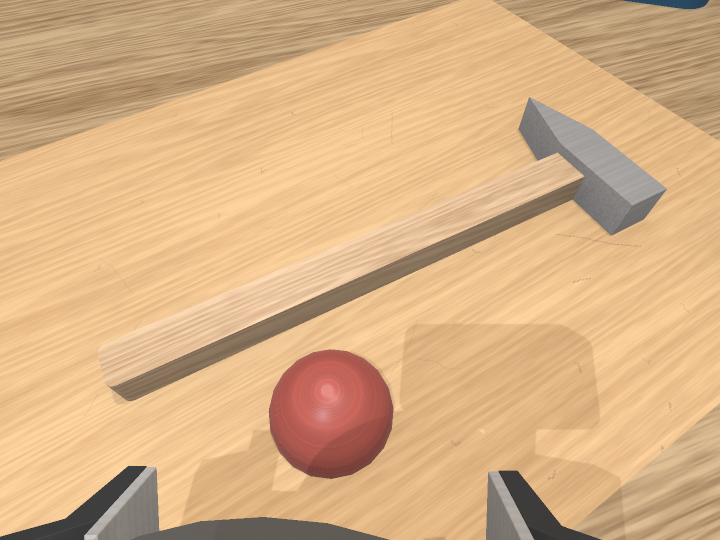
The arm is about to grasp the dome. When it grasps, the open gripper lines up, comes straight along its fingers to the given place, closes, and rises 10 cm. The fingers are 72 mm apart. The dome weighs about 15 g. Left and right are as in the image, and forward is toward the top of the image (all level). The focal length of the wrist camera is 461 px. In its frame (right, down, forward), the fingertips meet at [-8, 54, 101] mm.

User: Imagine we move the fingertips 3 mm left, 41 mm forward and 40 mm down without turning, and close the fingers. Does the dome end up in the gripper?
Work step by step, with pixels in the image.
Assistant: Open fingertips: [224, 391] and [434, 393]
Their height above the table: 18 mm
Way in: clear.
The fingers overlap it by 10 mm from their tips.
They meet a corner or a slope.
That's too steep for friction to hold.
Answer: No.

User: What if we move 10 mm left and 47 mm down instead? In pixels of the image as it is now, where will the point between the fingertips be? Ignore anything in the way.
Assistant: [300, 534]

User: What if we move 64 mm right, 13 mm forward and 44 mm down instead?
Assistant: [539, 485]

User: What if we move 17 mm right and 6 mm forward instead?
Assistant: [398, 484]

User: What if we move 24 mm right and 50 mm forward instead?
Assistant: [415, 313]
